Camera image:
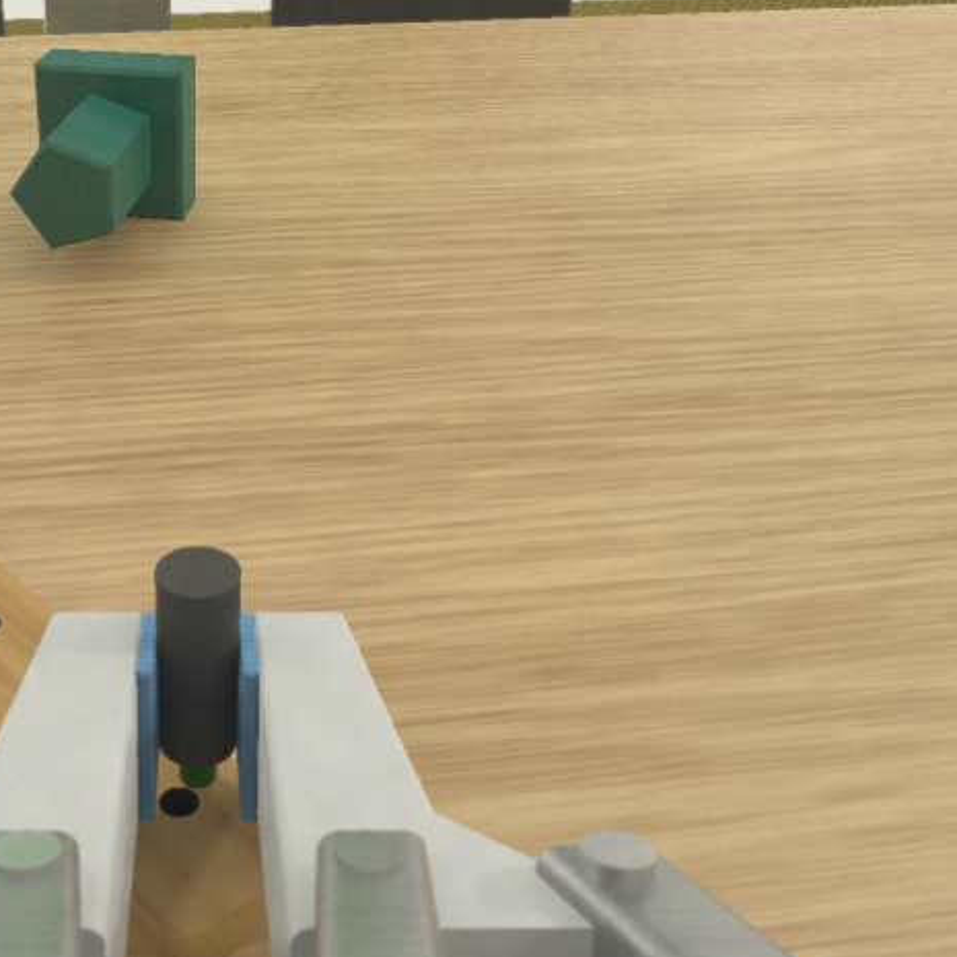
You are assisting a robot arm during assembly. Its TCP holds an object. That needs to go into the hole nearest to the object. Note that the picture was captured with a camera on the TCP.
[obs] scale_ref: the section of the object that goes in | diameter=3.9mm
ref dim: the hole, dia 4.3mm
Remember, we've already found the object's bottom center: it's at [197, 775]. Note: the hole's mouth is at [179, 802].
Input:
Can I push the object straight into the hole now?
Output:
No. Shift the object 2.0 mm left and 1.5 mm towards the camera. Then push it straight in.
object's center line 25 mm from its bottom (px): [197, 583]
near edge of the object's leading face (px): [198, 789]
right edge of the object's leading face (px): [216, 775]
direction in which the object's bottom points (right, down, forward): [0.00, 0.83, 0.55]
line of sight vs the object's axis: 44°
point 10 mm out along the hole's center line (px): [178, 731]
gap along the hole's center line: 2.3 mm
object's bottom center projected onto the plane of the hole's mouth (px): [197, 791]
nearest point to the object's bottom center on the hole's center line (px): [178, 786]
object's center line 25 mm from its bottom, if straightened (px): [197, 583]
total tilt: 0°
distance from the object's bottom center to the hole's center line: 2.5 mm
